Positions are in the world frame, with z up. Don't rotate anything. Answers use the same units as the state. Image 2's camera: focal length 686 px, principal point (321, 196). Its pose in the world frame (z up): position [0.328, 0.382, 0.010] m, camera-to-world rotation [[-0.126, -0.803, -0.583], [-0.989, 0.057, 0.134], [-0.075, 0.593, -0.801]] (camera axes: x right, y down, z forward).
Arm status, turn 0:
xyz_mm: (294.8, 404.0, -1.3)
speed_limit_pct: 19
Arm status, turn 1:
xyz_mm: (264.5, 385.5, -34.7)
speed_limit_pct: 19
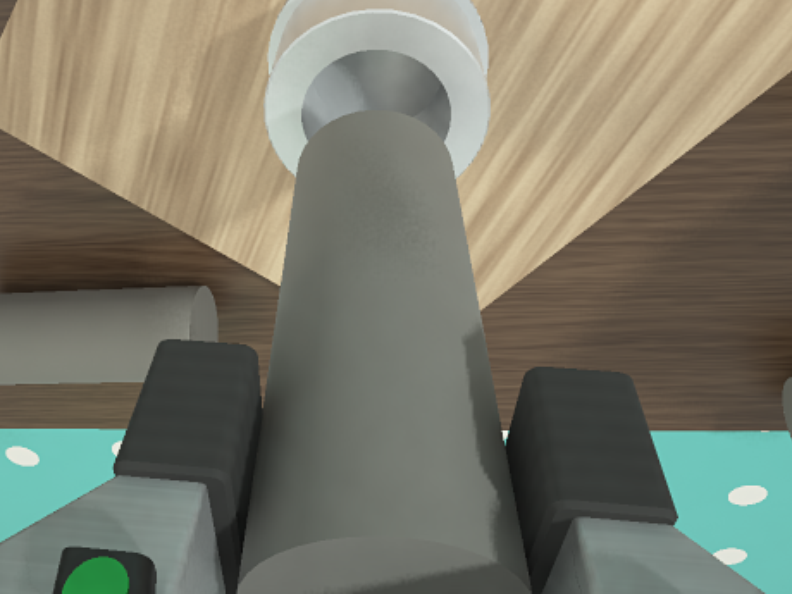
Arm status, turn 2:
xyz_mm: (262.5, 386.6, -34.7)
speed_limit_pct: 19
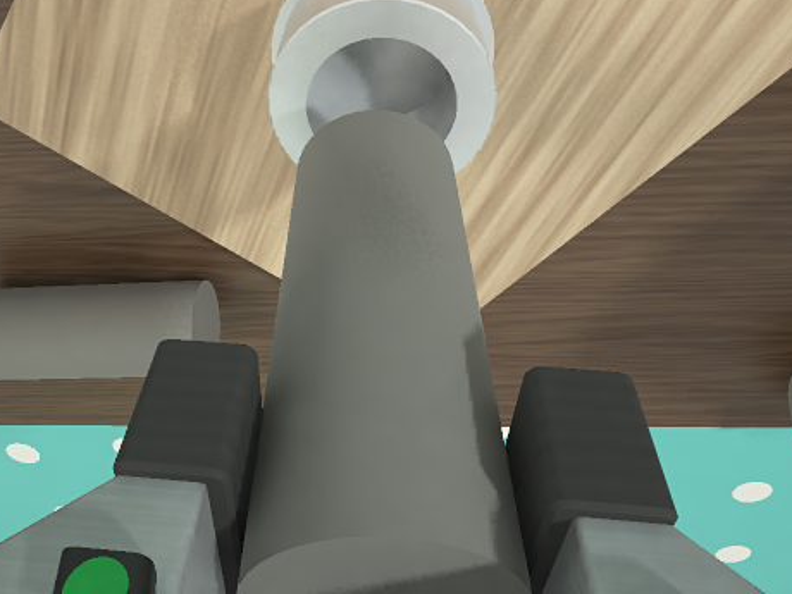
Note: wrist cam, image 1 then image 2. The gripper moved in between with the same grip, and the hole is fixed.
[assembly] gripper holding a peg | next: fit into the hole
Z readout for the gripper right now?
-34.7 mm

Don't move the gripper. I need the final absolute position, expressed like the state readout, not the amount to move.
(262.5, 386.6, -34.7)

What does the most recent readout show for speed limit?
19%
